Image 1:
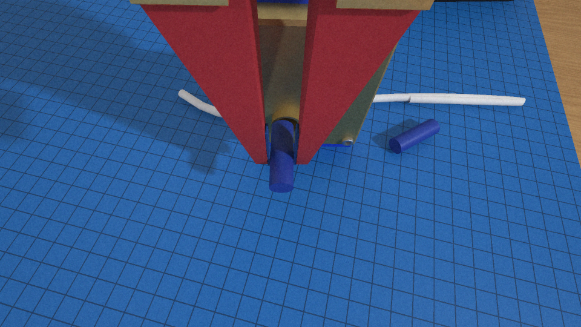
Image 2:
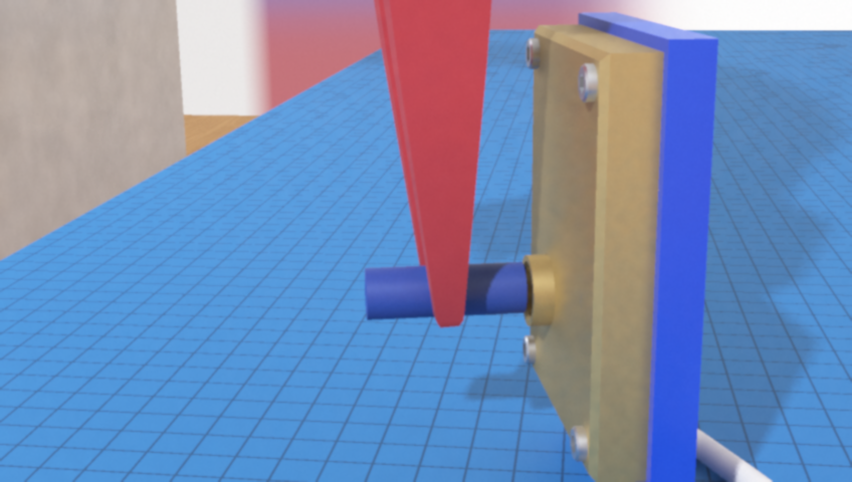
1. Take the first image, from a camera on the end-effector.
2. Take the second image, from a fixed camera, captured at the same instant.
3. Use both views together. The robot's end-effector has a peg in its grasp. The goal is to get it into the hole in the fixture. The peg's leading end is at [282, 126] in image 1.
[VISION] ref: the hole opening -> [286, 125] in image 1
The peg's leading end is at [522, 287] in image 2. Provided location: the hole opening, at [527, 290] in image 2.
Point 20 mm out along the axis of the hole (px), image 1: [285, 161]
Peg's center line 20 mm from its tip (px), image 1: [281, 162]
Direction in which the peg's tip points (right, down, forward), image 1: [0.00, -0.88, 0.47]
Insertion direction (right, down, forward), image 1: [0.01, -0.88, 0.47]
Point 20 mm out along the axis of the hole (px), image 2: [431, 294]
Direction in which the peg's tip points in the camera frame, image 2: [0.99, -0.04, 0.10]
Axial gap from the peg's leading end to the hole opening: 0.07 cm
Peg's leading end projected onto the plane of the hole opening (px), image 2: [525, 287]
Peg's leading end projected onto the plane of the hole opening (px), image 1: [282, 125]

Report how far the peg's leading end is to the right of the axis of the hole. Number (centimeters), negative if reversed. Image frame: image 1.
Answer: -0.19

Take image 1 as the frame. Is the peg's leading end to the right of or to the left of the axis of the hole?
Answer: Left

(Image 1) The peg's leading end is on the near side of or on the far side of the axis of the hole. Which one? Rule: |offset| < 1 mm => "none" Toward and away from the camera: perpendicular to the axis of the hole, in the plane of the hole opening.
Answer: none

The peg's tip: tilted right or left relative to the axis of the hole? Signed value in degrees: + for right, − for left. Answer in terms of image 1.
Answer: 0

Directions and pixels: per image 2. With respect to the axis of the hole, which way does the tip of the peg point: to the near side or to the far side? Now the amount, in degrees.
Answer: 0°
